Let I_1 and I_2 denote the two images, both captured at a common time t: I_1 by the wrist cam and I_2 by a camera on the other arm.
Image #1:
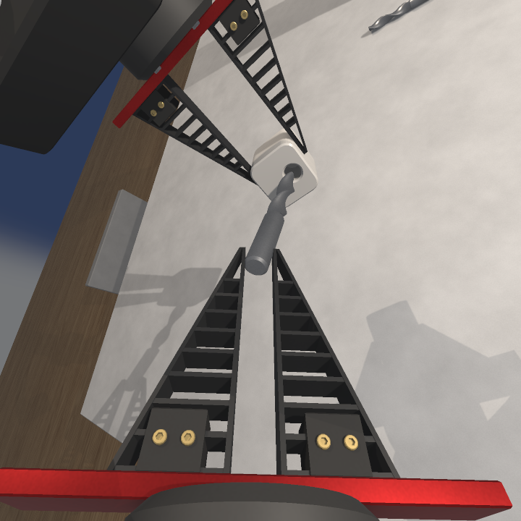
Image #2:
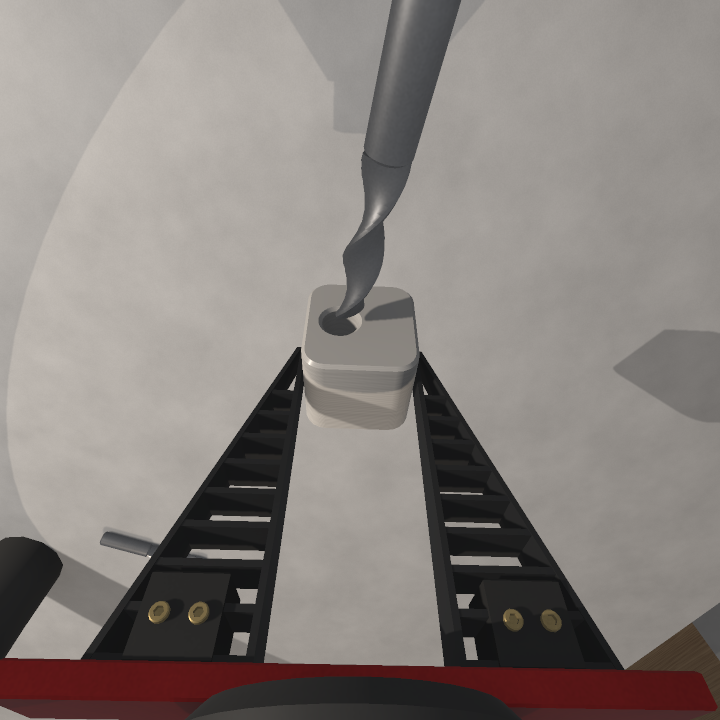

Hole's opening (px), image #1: (292, 173)
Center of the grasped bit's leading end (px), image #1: (289, 179)
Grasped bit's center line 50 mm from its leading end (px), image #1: (276, 213)
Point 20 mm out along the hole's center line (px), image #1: (293, 185)
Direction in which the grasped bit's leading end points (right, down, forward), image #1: [0.24, -0.62, 0.75]
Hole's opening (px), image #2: (340, 320)
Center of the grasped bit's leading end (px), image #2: (350, 309)
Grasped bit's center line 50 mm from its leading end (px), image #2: (382, 180)
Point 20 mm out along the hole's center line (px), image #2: (340, 274)
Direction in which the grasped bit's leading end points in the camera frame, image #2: [-0.18, 0.57, 0.80]
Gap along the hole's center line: 4 mm
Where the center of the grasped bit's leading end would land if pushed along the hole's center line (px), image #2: (349, 318)
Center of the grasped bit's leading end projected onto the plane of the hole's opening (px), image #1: (289, 176)
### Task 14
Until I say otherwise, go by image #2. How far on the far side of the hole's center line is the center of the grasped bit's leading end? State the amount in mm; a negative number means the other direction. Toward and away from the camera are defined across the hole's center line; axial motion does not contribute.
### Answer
1
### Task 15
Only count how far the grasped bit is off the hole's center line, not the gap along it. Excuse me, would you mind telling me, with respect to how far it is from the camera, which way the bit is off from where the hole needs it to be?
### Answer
Too far from the camera
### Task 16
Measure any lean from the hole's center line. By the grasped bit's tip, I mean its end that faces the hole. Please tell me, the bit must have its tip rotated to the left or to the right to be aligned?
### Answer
To the right.
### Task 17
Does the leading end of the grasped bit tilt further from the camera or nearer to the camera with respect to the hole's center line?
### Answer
Further
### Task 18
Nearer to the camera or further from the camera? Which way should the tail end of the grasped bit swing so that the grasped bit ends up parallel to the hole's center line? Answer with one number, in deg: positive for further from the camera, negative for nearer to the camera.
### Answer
6.5
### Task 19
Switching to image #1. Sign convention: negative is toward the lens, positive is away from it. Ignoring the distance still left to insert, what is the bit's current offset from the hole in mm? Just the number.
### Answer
3
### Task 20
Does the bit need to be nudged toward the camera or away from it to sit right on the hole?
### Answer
Toward it
